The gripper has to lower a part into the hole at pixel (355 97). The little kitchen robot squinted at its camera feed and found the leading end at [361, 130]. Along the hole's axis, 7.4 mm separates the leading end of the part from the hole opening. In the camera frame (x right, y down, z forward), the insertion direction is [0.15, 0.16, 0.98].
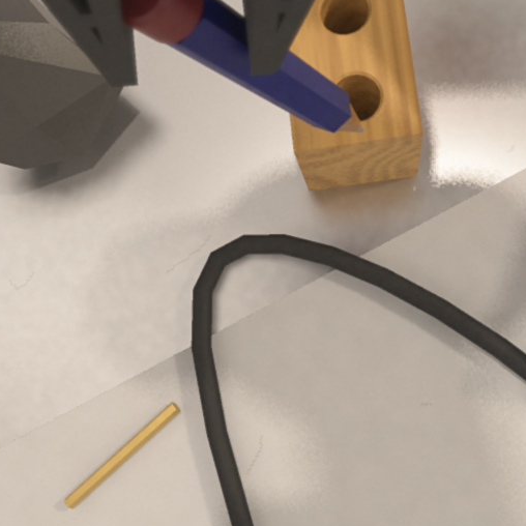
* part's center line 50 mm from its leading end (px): [276, 75]
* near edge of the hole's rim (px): [358, 120]
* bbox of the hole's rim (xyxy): [330, 73, 380, 121]
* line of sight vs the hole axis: 22°
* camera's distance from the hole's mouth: 20.8 cm
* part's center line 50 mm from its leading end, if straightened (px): [352, 40]
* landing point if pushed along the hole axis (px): [362, 139]

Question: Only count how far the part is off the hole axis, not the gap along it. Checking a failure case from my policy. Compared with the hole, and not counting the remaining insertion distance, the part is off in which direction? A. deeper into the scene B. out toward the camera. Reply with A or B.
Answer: B

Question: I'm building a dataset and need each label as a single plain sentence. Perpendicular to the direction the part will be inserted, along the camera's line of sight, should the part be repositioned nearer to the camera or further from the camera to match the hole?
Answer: It should be repositioned further from the camera.

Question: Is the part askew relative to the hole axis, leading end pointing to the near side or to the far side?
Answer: far side

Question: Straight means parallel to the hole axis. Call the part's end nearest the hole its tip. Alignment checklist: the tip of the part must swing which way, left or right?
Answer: left
